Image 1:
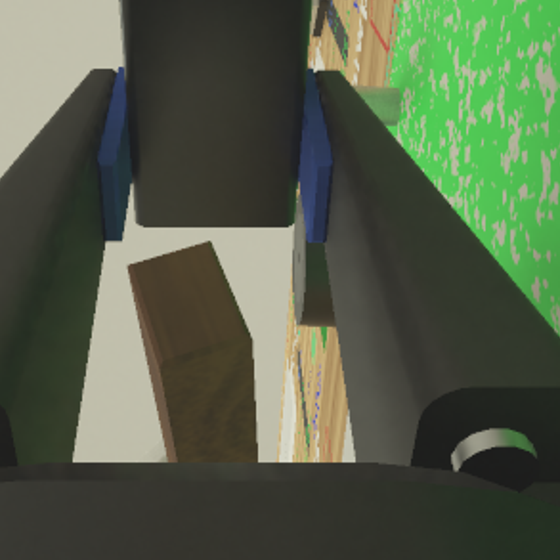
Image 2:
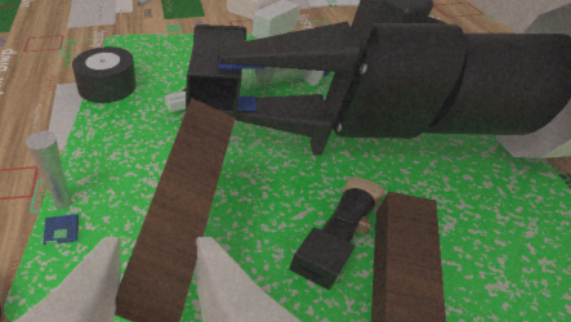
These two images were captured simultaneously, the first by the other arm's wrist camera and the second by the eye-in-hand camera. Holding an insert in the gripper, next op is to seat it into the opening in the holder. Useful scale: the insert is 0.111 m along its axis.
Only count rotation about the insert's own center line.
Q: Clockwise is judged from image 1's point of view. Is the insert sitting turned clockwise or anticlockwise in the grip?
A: anticlockwise
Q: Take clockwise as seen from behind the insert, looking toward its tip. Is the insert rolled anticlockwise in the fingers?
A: no
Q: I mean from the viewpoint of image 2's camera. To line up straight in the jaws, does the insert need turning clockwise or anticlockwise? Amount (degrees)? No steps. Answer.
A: anticlockwise, 16°
